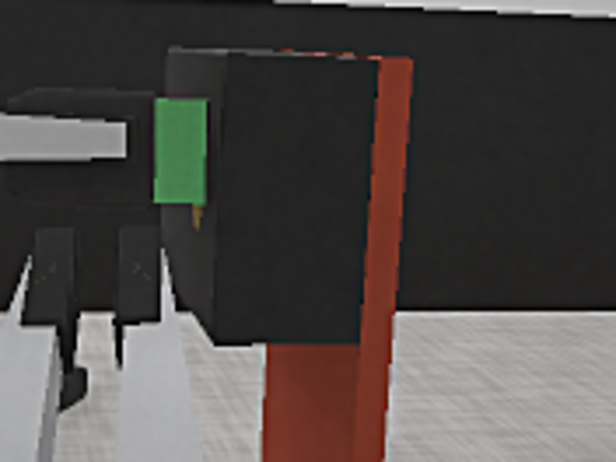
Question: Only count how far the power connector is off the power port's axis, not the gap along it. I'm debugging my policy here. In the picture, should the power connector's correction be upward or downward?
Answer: Downward
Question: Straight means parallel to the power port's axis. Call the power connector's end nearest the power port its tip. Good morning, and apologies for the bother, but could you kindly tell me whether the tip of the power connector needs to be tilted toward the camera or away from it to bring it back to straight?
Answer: Away
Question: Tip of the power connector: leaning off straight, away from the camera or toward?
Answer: Toward
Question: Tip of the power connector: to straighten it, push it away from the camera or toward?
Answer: Away
